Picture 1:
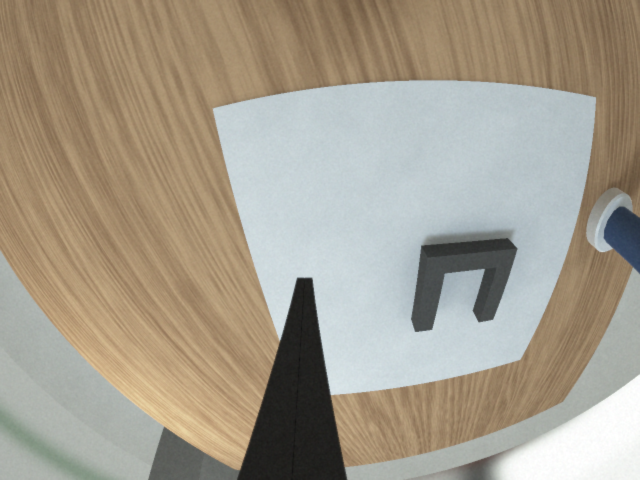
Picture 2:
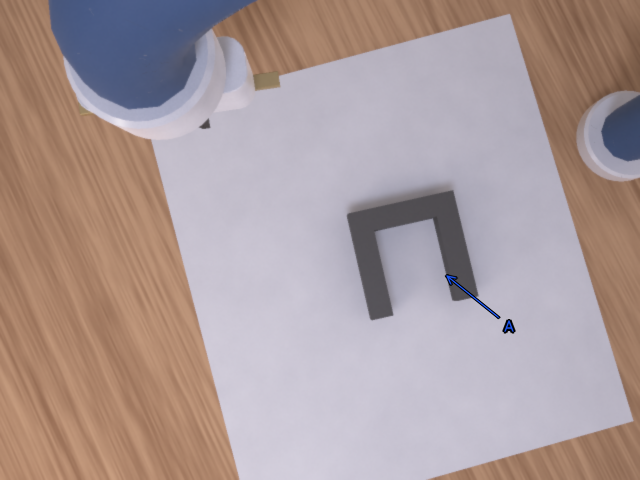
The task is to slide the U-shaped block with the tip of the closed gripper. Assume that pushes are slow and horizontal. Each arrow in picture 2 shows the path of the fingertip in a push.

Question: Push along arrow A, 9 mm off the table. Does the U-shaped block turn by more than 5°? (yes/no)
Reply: no

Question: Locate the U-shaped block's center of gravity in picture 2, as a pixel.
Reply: [409, 245]
